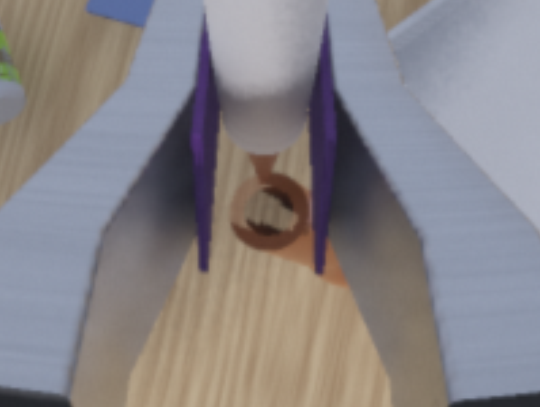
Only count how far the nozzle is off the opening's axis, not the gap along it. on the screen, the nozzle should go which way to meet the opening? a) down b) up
a
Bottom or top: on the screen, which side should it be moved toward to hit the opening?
bottom
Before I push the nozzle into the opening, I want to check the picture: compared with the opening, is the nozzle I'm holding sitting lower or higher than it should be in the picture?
higher
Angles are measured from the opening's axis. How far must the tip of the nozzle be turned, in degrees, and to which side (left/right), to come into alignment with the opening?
16 degrees, right
